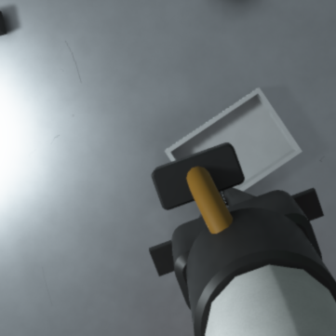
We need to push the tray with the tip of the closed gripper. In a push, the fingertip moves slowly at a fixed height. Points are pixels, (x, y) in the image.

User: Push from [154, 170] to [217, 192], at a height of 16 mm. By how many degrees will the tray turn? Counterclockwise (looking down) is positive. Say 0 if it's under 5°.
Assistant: 27
